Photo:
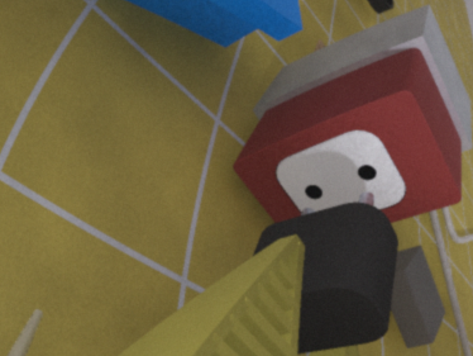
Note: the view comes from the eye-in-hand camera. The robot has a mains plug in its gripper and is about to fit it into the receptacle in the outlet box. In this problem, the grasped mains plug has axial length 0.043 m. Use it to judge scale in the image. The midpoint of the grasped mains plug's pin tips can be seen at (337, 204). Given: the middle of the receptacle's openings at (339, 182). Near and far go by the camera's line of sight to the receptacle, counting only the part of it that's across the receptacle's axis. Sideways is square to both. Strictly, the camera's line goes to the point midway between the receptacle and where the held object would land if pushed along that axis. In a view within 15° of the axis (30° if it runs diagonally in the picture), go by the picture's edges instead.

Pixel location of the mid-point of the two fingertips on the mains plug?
(316, 278)

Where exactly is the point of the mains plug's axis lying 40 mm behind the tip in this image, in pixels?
(309, 314)

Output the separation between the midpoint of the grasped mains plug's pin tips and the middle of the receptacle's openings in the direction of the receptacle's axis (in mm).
9.8 mm

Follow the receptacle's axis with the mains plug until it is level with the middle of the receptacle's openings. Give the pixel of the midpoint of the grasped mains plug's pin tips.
(343, 184)

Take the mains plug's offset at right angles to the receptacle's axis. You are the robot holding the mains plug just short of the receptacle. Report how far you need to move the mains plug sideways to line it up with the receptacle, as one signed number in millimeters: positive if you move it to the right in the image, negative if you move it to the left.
-1.3 mm

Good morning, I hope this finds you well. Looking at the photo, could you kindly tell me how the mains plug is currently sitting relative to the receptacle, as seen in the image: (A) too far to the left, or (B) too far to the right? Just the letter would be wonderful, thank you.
B

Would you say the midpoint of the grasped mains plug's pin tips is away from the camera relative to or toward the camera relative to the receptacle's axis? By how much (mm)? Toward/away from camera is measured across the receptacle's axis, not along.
away, 0.2 mm

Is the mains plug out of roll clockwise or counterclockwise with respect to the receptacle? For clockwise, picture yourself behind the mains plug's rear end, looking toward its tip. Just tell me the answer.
clockwise

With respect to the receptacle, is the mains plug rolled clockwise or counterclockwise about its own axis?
clockwise
